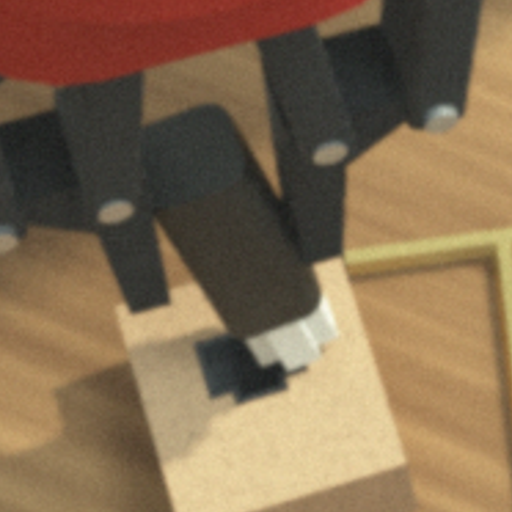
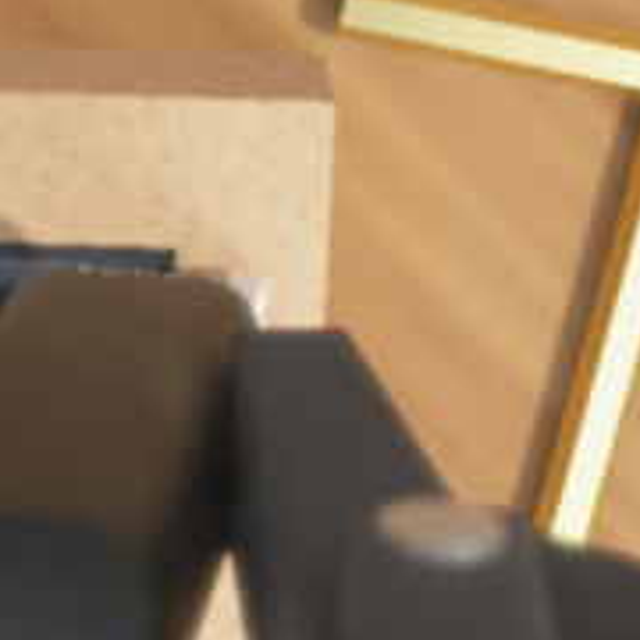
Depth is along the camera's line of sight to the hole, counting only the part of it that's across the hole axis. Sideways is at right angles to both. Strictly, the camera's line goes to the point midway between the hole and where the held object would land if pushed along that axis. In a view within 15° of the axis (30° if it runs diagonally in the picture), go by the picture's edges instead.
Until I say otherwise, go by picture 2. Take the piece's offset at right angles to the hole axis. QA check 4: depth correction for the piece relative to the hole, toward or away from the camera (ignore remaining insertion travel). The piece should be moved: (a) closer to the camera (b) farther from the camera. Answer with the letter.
b
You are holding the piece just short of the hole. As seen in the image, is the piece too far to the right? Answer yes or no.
Yes
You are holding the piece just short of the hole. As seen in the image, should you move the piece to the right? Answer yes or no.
No
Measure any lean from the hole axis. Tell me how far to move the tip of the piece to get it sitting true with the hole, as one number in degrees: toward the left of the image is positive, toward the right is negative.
7°
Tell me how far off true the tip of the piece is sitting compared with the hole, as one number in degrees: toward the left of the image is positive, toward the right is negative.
-7°
